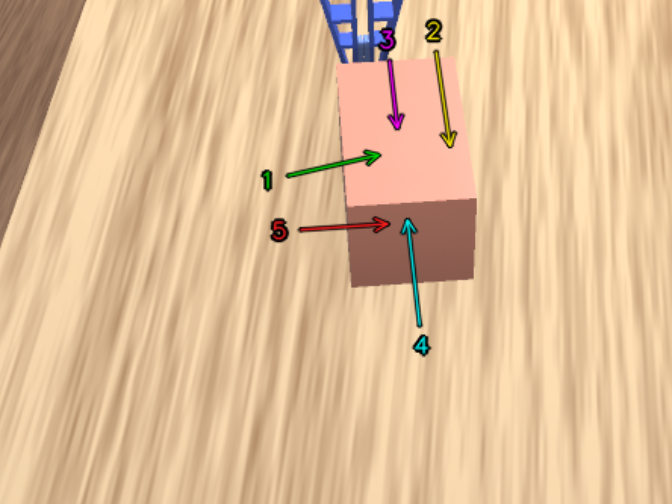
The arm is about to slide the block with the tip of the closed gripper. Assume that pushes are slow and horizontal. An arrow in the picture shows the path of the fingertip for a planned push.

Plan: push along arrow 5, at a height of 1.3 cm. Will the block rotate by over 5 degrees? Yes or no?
Yes
